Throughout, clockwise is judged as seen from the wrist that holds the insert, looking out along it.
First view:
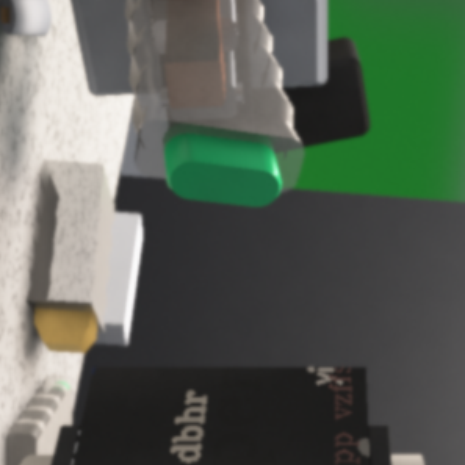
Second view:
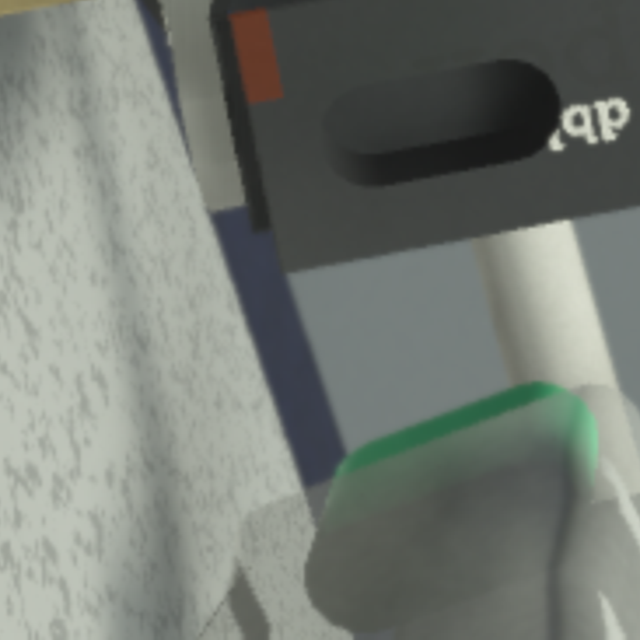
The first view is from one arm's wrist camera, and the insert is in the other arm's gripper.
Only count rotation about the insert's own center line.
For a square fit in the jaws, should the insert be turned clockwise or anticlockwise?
clockwise
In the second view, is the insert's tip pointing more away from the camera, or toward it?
away
